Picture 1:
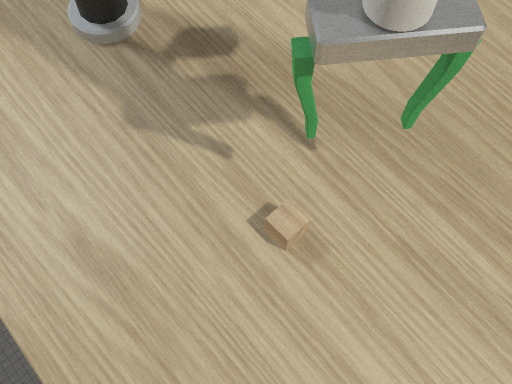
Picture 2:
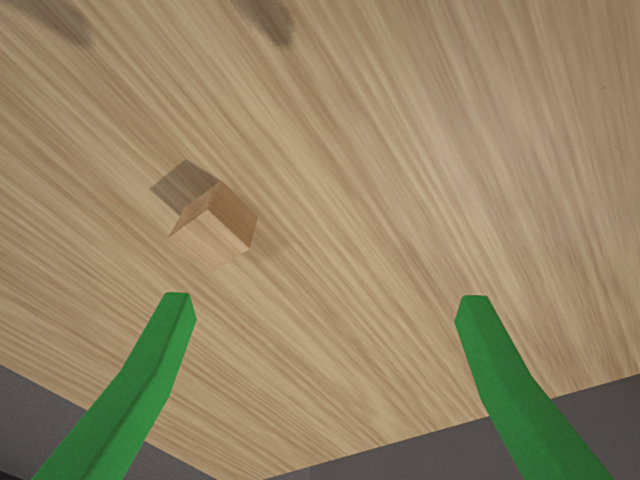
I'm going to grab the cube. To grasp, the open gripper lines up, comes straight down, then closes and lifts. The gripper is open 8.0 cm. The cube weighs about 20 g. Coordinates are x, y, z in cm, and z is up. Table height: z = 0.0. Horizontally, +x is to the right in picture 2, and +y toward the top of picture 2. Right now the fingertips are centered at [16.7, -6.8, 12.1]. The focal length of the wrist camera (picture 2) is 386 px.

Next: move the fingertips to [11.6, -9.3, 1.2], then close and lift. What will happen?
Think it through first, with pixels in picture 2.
Open fingertips: [166, 194] and [306, 195]
Their height above the table: 1.2 cm
Way in: clear.
The fingers overlap it by 2.0 cm from their tips.
They only catch its edge, so the first finger pushes it aside.
Answer: A finger catches its edge, and pushes it aside.
